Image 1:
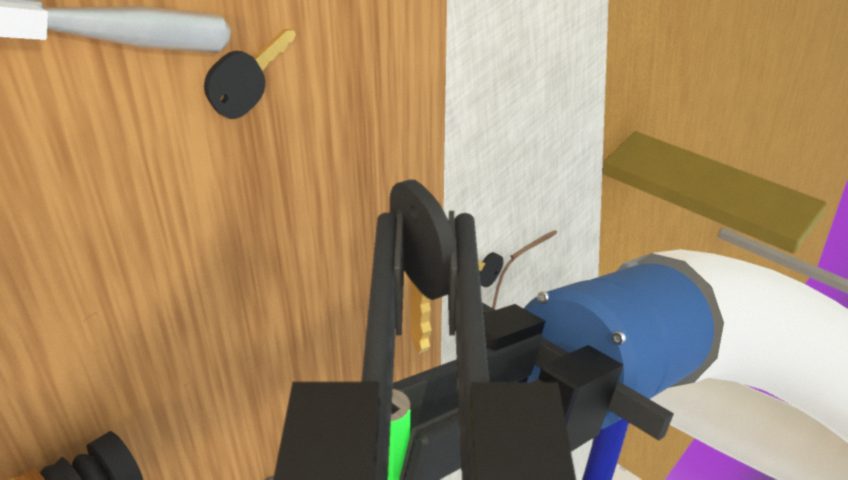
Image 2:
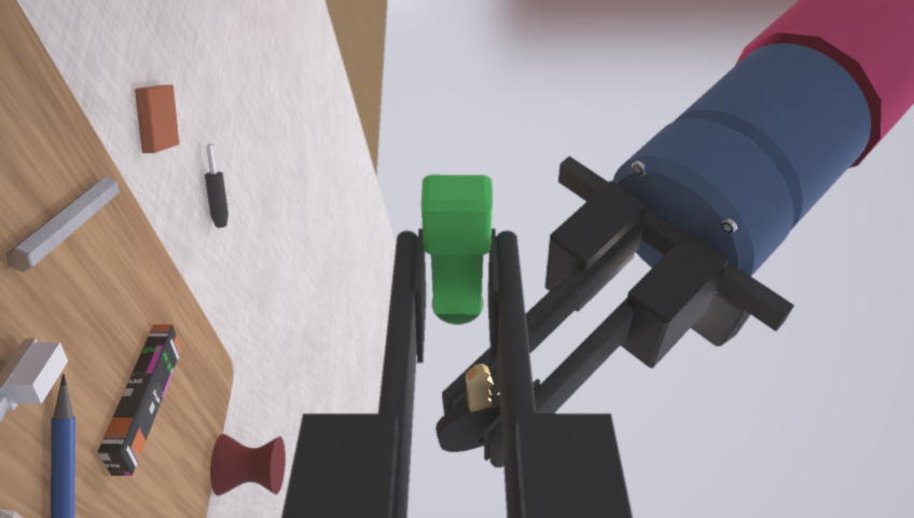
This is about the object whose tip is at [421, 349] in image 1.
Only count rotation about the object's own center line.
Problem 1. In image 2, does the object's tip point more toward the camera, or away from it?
Toward
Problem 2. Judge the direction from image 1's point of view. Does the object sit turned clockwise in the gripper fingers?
No
